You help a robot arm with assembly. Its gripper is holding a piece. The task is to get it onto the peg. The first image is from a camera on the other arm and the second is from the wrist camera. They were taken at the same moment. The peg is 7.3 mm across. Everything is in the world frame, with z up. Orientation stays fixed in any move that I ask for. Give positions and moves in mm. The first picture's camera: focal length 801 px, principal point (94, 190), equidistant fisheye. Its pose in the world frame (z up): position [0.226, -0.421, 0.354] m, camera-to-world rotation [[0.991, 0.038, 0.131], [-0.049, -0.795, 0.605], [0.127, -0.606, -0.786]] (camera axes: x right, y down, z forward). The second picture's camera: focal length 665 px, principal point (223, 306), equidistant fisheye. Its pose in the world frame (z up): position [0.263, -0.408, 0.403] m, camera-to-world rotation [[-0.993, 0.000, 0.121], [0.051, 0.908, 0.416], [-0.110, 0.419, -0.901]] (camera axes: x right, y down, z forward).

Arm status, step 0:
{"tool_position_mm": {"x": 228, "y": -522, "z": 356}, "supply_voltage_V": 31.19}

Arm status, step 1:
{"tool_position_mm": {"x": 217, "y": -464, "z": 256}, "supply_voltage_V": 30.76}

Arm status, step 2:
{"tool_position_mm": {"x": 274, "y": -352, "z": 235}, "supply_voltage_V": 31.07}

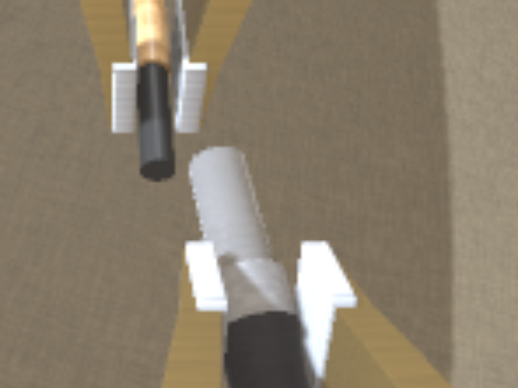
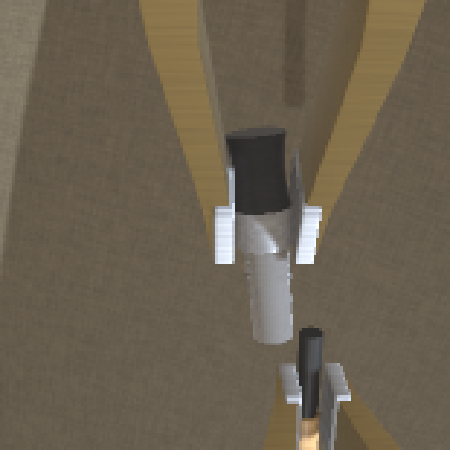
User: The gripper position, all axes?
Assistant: {"x": 274, "y": -352, "z": 235}

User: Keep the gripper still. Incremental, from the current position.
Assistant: {"x": 0, "y": 0, "z": 0}

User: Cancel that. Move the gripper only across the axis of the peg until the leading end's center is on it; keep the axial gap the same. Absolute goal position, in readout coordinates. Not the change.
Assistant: {"x": 263, "y": -351, "z": 230}

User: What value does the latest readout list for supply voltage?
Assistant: 31.07 V

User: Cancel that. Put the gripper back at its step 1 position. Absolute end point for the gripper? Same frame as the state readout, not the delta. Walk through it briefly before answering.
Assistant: Now at {"x": 274, "y": -352, "z": 235}
Move by {"x": -57, "y": -112, "z": 21}
x: 274 - 57 = 217
y: -352 - 112 = -464
z: 235 + 21 = 256
Final answer: {"x": 217, "y": -464, "z": 256}
